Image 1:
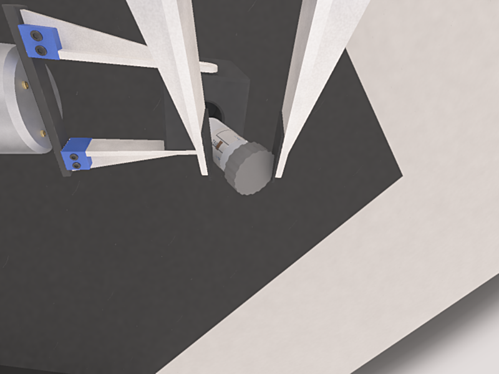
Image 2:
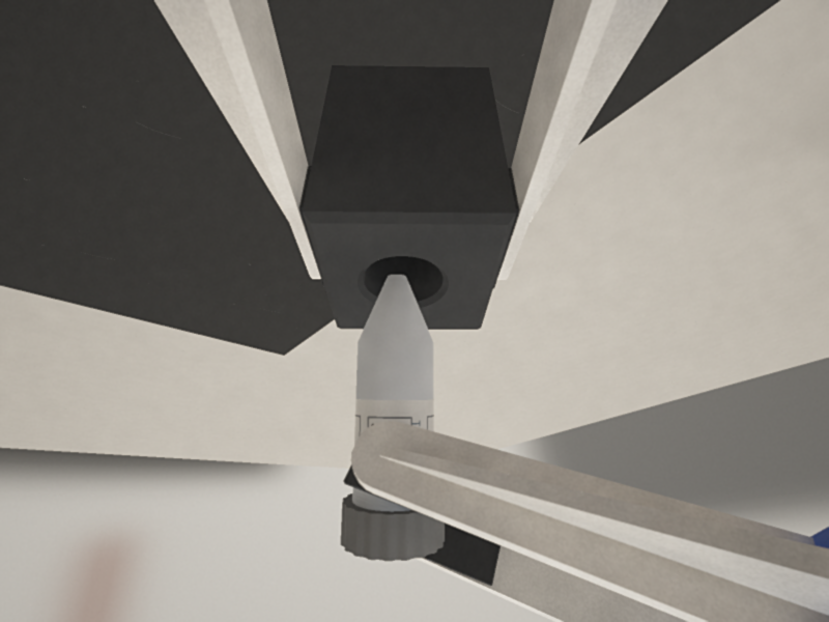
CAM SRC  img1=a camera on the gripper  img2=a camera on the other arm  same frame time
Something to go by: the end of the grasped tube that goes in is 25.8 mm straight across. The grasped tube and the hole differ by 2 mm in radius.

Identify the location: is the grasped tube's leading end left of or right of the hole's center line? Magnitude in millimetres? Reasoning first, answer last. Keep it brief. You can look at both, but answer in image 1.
Tip at [195, 122], hole at [205, 119]
Gap along the axis ≈ 2.2 mm
Pushed straight in, it lands at [195, 121]
Its miss has a component of 9.9 px left
Scale that way ≈ 1.2 px/mm
Offset = 9.9 / 1.2 = 8.2 mm
Final answer: 8.2 mm left

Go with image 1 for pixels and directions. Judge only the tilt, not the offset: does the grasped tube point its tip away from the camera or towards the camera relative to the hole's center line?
Towards

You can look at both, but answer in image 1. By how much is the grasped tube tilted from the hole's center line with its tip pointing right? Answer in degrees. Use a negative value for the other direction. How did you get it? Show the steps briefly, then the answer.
Tip at [195, 122]
50 mm back along its center line: [226, 149]
If it were straight, that would be at [201, 151]
The difference has a component of 25.4 px right
At about 1.45 px/mm, that's 25.4 / 1.45 = 17.5 mm
Its back end leans asin(17.5 / 50) = 20° that way, so its tip points left
Final answer: -20
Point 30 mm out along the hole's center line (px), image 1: [209, 134]
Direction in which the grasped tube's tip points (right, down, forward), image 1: [-0.58, -0.54, 0.61]
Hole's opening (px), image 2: [403, 285]
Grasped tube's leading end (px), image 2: [396, 277]
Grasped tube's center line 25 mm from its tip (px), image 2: [395, 348]
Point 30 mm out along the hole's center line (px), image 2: [401, 359]
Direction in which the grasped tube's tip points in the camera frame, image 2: [0.01, -0.98, 0.19]
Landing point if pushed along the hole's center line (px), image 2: [397, 272]
